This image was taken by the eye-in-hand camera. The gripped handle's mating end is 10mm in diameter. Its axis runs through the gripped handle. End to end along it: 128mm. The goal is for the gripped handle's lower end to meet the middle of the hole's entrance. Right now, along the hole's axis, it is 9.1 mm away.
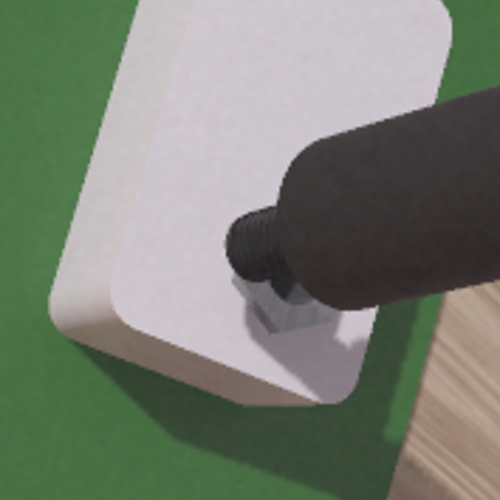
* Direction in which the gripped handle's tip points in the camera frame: [-0.52, -0.03, 0.85]
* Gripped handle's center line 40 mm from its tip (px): (454,196)
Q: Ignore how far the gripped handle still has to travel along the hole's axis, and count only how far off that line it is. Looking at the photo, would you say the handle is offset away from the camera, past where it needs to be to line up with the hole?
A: No
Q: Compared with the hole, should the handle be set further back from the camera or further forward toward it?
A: Further back
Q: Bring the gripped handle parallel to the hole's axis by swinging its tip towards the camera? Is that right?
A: No
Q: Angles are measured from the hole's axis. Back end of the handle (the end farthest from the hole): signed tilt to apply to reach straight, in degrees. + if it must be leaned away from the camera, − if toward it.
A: -5°
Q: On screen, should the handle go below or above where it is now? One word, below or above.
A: below
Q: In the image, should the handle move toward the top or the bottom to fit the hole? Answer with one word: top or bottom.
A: bottom
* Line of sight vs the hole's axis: 33°
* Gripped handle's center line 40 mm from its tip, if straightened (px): (433,201)
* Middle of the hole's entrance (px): (297,269)
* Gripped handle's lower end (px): (252,248)
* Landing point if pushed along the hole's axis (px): (221,256)
